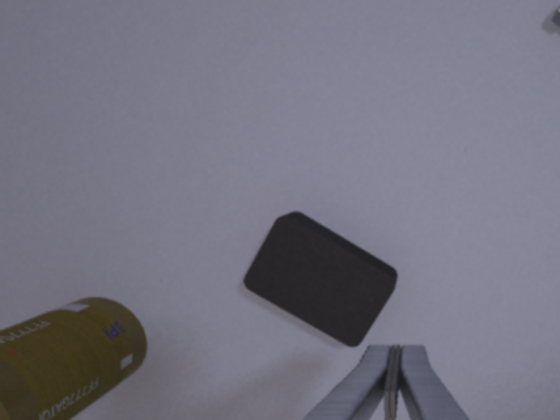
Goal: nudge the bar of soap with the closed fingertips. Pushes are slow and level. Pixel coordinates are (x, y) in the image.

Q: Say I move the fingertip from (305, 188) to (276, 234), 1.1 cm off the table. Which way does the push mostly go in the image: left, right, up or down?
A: down

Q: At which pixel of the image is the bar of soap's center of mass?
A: (324, 278)

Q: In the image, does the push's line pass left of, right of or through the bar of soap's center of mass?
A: Left of it

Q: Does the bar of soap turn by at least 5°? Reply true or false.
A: true
